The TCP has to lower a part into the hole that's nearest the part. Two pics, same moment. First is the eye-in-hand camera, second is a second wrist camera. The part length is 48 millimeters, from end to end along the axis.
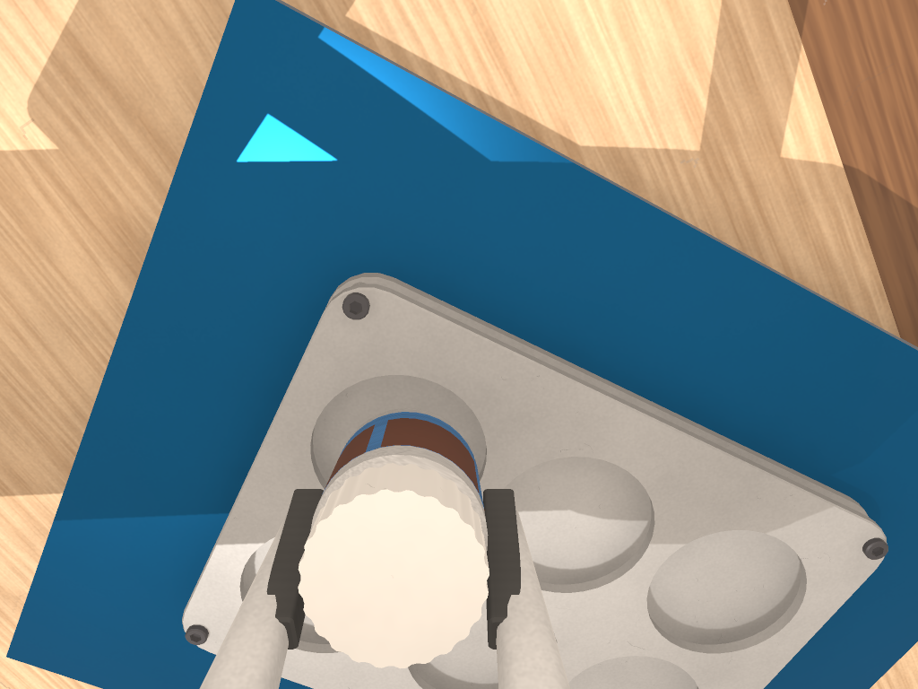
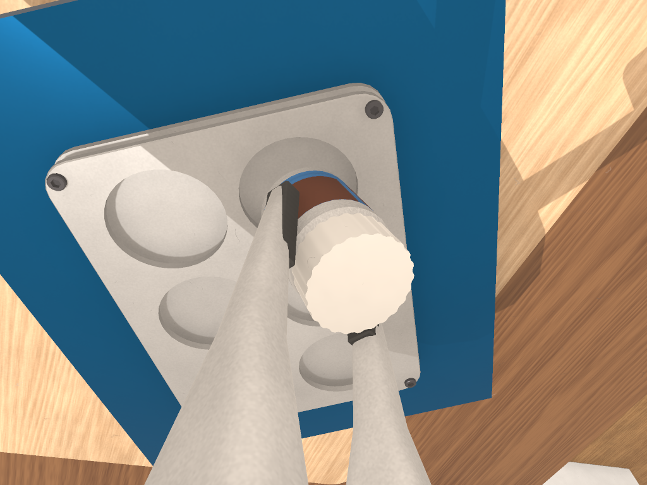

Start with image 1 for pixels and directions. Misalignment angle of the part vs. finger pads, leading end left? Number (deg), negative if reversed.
2
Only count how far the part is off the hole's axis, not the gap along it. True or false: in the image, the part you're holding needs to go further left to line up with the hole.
True
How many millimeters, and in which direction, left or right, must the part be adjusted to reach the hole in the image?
2.6 mm, left
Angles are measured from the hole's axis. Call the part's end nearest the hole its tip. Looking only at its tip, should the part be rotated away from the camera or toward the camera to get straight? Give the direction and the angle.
Toward the camera, 15°
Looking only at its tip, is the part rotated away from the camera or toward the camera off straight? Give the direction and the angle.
Away from the camera, 15°
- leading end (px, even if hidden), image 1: [408, 472]
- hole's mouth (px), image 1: [398, 454]
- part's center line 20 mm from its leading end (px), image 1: [403, 508]
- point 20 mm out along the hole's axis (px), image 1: [391, 508]
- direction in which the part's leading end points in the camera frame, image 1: [-0.03, -0.15, 0.99]
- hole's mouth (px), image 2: [299, 192]
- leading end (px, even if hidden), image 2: [305, 209]
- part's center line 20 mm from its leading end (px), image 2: [324, 236]
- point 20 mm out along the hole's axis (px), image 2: [304, 226]
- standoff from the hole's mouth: 7.1 mm
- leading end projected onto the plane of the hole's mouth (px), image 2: [303, 198]
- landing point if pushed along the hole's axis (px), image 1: [410, 455]
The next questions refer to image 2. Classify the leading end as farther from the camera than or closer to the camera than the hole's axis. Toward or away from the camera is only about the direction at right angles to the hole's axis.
farther
